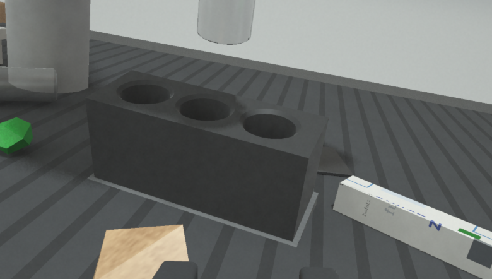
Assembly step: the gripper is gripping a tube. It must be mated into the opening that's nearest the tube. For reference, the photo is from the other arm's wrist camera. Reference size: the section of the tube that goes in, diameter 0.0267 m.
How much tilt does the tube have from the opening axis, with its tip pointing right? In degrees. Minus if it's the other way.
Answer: -2
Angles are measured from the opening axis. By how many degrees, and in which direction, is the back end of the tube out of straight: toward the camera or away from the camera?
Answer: 3°, toward the camera
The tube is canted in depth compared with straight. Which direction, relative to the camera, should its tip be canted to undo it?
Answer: Toward the camera
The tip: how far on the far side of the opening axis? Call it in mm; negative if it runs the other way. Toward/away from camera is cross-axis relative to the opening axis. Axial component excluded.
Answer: +5
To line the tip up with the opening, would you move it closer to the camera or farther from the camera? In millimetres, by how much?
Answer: closer, 5 mm
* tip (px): (223, 35)
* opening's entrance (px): (205, 106)
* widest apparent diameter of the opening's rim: 52 px
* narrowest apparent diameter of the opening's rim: 24 px
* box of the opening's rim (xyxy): [179, 95, 231, 118]
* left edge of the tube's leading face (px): (199, 32)
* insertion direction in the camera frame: [-0.07, 0.84, 0.54]
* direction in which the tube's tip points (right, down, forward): [-0.11, 0.81, 0.58]
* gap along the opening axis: 37 mm
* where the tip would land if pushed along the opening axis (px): (219, 102)
